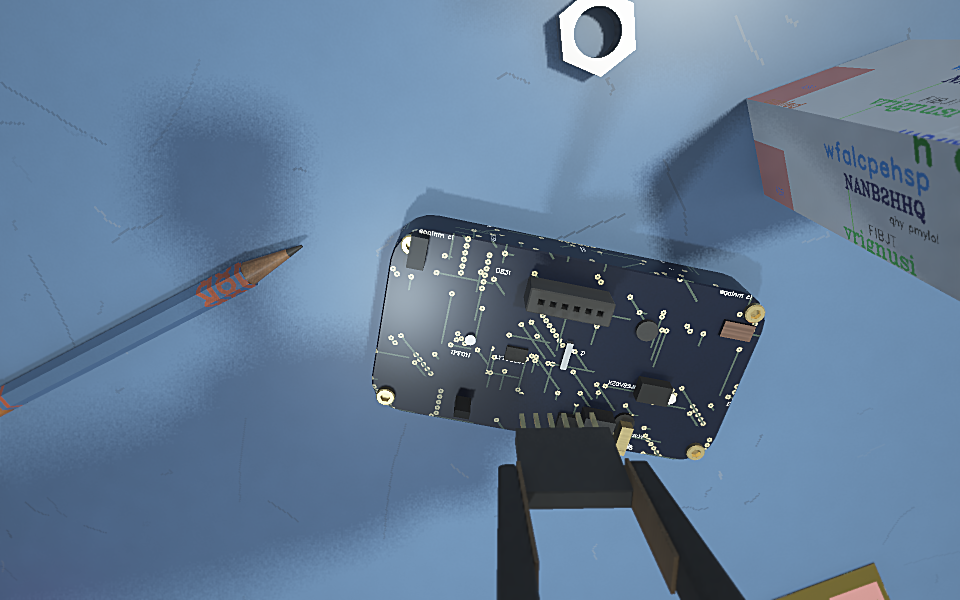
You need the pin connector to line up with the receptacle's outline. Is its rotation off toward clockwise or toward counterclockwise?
It's off toward counterclockwise.
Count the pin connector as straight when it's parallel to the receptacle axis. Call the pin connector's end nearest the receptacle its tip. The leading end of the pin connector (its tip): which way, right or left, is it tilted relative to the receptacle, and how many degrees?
Left, 2°
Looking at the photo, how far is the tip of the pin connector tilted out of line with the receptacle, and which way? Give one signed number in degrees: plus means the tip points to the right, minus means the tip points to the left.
-2°
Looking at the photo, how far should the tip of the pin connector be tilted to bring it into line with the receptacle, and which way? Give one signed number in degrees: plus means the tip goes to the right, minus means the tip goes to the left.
2°
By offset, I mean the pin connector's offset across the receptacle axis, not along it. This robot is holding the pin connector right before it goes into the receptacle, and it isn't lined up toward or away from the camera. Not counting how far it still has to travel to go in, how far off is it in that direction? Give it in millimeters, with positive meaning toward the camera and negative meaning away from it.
-13.1 mm
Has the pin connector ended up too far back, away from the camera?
Yes
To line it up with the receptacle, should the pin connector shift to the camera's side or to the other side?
the camera's side
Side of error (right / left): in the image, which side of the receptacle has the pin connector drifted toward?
Left
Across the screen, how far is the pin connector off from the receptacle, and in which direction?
10.5 mm to the left
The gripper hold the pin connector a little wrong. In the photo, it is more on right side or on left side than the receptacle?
Left side
